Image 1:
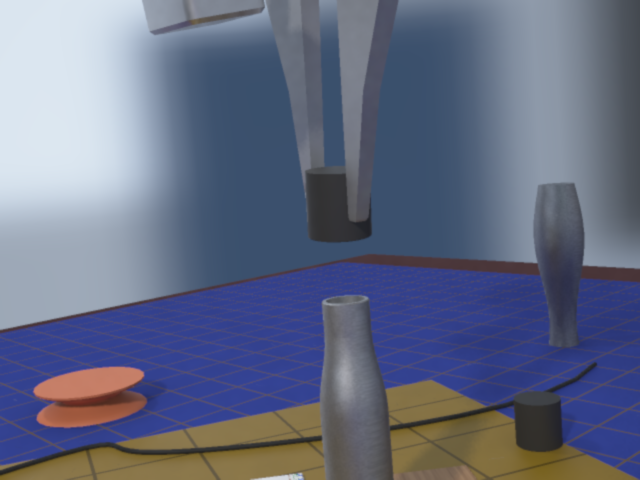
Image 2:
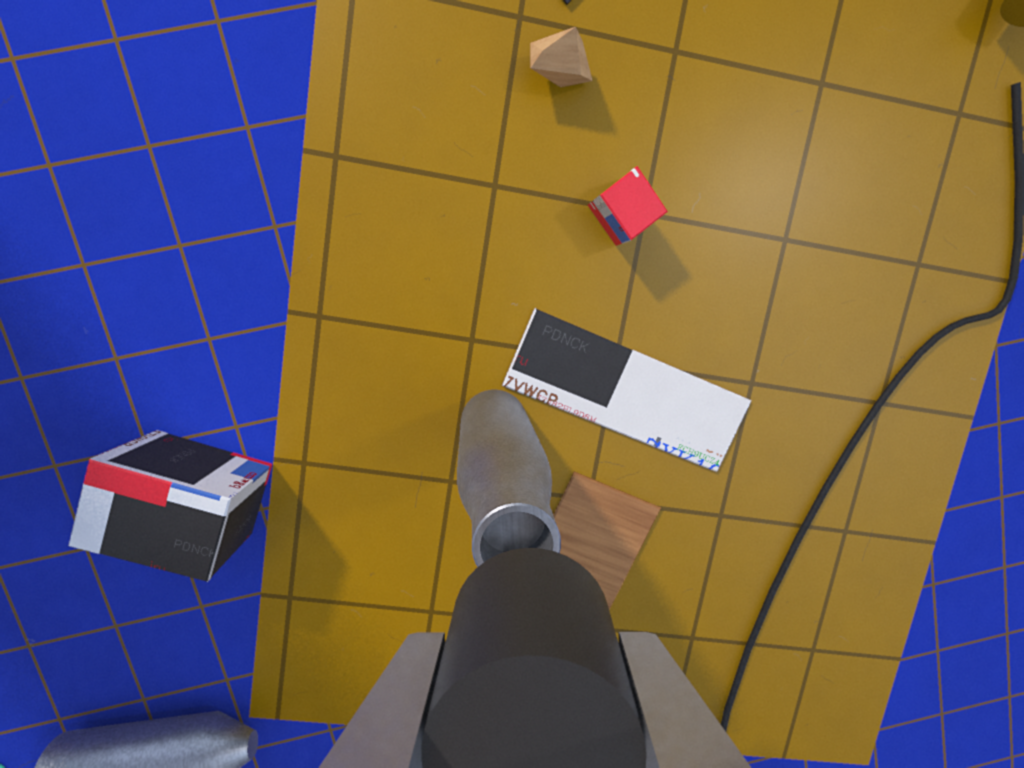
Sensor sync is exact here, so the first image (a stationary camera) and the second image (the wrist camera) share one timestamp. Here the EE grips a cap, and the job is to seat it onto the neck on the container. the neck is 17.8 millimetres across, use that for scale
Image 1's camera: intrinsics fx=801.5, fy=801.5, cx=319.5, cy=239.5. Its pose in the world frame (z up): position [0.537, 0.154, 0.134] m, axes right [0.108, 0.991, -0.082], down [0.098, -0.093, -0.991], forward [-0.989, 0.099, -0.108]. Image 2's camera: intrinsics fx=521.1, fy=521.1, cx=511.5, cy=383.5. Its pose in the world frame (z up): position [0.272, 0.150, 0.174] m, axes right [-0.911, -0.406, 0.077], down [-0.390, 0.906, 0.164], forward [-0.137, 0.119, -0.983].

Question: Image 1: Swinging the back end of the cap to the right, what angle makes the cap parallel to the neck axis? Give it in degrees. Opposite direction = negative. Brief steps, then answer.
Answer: Leading end at (340, 235)
20 mm back along its center line: (337, 182)
If it were straight, that would be at (335, 181)
The difference has a component of 2.0 px to the right
At about 2.73 px/mm, that's 2.0 / 2.73 = 0.7 mm
Its back end leans asin(0.7 / 20) = 2° that way, so its leading end points to the left
Answer: -2

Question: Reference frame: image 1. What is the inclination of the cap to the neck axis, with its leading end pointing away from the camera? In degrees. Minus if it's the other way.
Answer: +6

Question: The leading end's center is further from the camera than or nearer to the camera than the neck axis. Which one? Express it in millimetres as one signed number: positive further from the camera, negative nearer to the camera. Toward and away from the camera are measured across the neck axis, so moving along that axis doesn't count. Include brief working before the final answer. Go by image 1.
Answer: Image 1: leading end at (340, 235), neck at (345, 299)
Image 2: leading end at (531, 620), neck at (516, 546)
Let g be the gap along the axis, d the offset away from image 1's camera, and s the offset to the right in image 1
s ≈ -0.1 mm
In image 1 it looks 23.7 mm out along the axis: 0.98 g + 0.18 d = 23.7
In image 2 it looks 0.1 mm across the axis (right is positive): 0.75 d - 0.66 s = 0.1
Solving: g = 24.2 mm, d = 0.0 mm
Answer: 0.0
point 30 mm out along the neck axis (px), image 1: (339, 219)
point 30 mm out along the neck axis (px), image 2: (535, 646)
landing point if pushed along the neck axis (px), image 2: (517, 546)
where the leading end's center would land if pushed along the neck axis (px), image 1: (345, 299)
